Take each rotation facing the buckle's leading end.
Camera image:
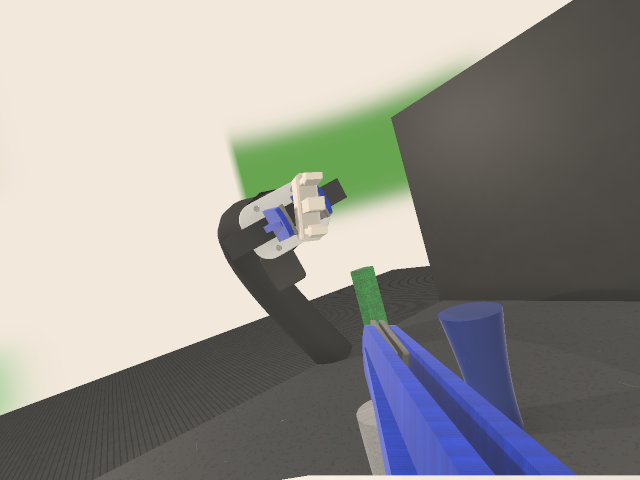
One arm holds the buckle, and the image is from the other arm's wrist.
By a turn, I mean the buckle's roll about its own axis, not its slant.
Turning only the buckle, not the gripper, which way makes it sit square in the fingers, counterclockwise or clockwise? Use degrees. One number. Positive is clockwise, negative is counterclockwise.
-23

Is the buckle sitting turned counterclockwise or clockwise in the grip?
Clockwise
